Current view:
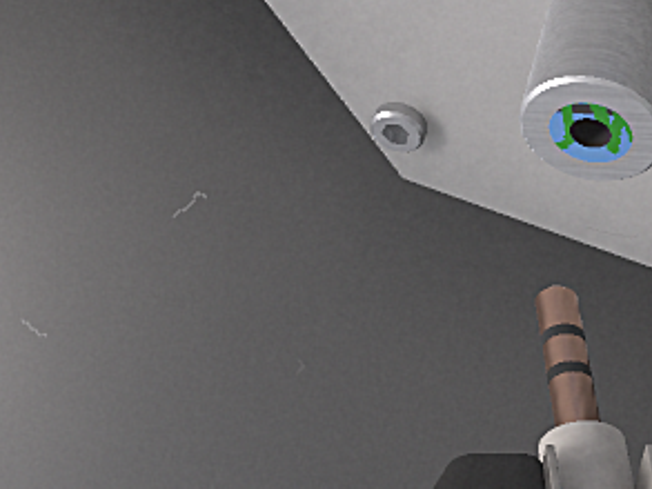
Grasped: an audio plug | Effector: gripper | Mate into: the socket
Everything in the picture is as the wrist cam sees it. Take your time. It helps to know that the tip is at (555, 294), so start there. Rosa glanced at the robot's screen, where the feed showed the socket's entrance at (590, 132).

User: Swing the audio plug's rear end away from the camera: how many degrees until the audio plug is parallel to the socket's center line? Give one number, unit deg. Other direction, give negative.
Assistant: +1
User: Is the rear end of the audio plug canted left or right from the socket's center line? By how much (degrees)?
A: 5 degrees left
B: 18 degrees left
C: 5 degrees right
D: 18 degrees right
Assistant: D
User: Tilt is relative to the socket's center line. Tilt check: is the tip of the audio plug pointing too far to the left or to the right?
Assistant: left
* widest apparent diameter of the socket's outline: 43 px
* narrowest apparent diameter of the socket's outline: 29 px
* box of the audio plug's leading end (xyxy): [540, 285, 569, 303]
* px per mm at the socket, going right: 11.0
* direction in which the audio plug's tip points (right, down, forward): [0.00, -0.63, 0.78]
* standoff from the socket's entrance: 18.8 mm
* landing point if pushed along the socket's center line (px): (589, 137)
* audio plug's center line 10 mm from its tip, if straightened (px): (533, 395)
